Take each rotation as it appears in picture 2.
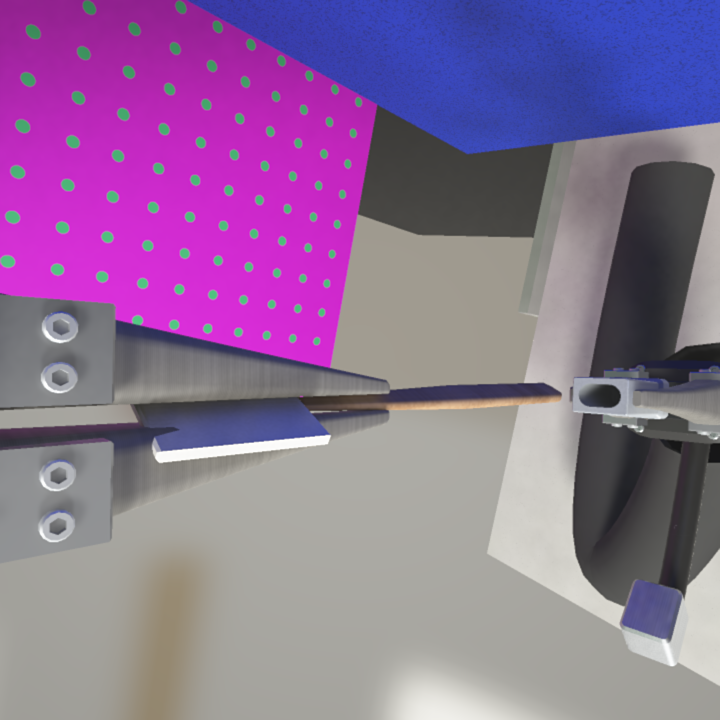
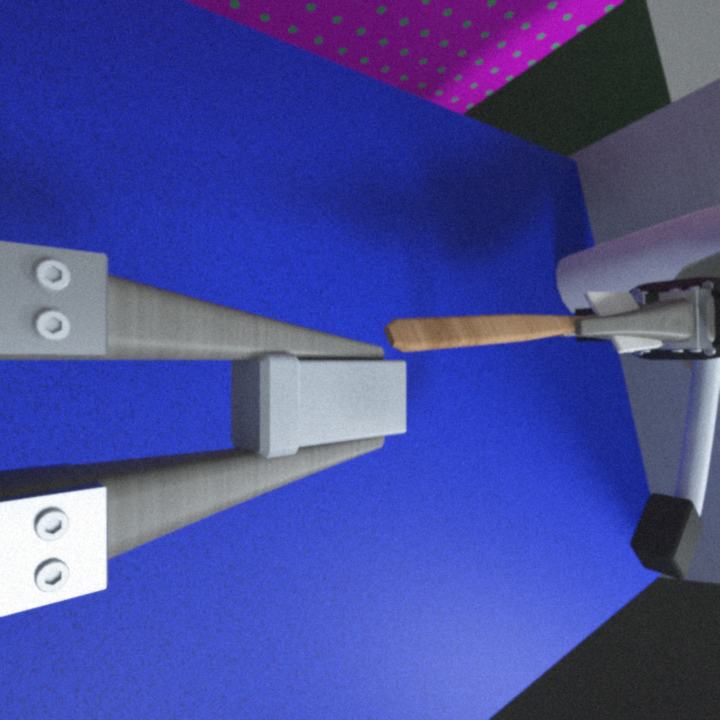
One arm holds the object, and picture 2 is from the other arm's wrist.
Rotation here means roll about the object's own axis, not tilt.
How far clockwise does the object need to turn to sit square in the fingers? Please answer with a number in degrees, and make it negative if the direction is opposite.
+29
